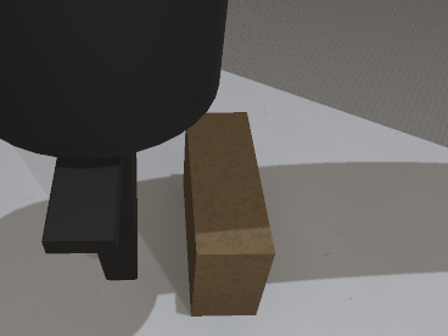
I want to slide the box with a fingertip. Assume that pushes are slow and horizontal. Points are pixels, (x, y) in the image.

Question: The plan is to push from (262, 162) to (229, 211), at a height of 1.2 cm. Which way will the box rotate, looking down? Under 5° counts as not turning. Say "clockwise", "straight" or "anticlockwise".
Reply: anticlockwise
